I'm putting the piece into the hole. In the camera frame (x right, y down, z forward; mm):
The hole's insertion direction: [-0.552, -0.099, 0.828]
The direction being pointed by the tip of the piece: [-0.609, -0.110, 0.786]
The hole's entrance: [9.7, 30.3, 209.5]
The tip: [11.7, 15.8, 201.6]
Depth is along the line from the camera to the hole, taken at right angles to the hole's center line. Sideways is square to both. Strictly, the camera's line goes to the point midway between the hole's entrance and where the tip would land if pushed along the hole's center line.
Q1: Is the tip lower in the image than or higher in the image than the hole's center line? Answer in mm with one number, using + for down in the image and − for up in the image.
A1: -13.7
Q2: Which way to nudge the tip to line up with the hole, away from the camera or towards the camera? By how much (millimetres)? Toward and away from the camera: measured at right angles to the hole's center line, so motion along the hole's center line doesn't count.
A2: Away, 7.3 mm
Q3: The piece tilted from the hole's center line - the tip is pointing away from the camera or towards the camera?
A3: Towards
